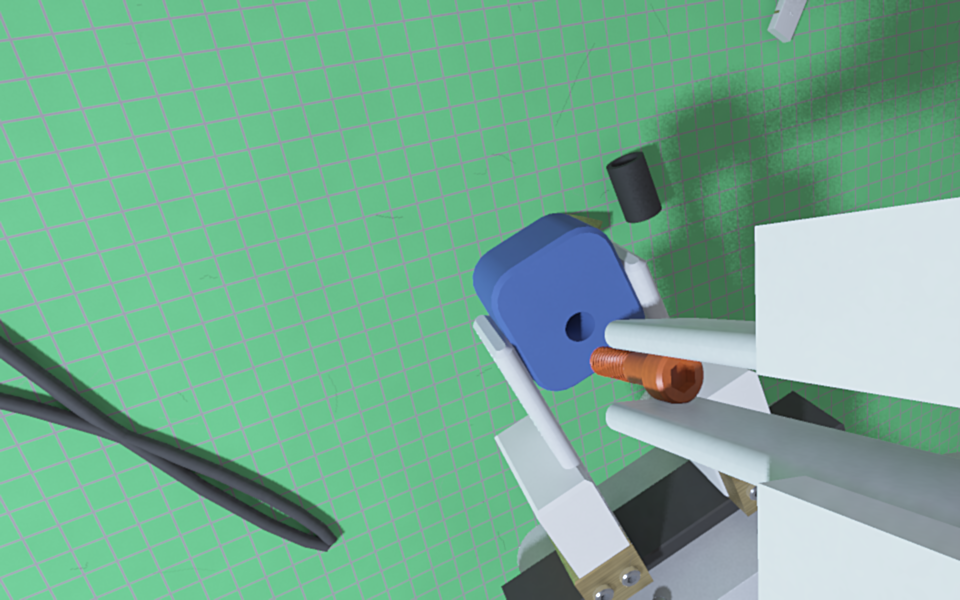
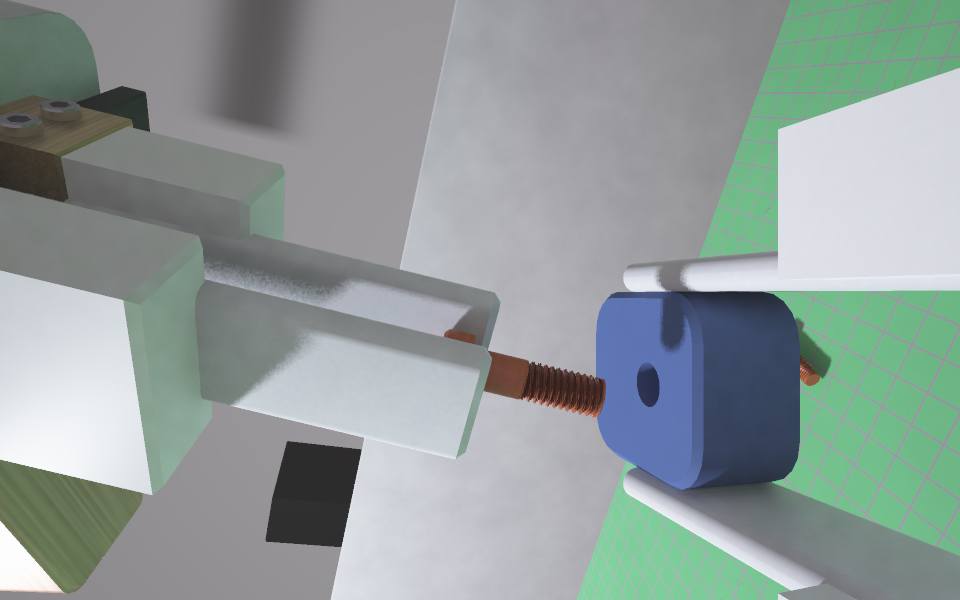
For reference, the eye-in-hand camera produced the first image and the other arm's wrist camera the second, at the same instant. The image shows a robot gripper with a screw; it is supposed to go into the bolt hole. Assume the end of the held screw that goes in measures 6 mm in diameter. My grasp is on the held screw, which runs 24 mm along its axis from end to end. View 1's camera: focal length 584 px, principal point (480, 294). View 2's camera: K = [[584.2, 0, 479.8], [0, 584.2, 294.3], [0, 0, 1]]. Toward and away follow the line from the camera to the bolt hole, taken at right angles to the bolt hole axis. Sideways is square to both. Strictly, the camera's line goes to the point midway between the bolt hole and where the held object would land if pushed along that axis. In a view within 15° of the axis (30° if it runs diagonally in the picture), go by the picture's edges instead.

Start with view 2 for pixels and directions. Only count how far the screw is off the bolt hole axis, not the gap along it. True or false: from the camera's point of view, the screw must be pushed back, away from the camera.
True
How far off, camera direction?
3.1 mm too close to the camera.
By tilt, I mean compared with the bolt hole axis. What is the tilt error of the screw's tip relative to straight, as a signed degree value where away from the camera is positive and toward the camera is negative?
-10°
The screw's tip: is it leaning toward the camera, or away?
toward
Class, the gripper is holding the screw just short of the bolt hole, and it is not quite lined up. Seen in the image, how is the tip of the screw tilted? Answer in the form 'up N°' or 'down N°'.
down 16°
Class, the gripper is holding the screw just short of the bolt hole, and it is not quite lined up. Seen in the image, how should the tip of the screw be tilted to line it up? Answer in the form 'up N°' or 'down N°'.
up 16°
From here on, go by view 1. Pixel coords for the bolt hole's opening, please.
(580, 326)
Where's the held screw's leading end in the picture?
(602, 360)
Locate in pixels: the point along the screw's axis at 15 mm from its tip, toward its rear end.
(648, 369)
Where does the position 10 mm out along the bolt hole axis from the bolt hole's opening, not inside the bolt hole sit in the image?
(601, 345)
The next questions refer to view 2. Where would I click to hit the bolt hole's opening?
(647, 384)
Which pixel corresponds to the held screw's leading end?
(600, 398)
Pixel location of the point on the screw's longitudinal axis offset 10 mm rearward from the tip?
(532, 382)
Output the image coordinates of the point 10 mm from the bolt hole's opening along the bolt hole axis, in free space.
(587, 387)
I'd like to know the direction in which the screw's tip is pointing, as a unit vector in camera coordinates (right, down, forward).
[0.97, 0.24, 0.02]
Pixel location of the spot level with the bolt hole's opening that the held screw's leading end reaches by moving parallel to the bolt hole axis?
(659, 395)
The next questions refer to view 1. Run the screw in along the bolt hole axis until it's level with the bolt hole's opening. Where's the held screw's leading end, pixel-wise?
(582, 341)
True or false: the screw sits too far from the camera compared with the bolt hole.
True
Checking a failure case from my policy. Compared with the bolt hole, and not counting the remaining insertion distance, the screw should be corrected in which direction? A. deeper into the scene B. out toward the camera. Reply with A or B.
B
